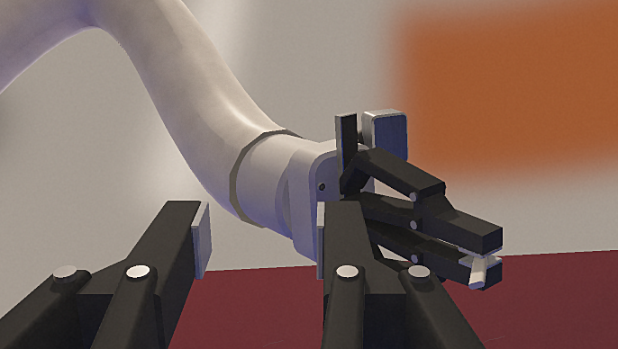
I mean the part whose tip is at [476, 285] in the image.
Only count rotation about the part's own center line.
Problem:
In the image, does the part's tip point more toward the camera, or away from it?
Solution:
toward
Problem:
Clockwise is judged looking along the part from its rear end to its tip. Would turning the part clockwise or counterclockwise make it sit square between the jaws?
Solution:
counterclockwise
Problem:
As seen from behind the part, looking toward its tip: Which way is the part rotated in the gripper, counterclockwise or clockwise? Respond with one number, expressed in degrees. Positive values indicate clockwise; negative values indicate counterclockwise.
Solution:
+22
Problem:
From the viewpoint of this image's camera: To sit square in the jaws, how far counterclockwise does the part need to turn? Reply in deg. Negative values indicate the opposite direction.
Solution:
-22
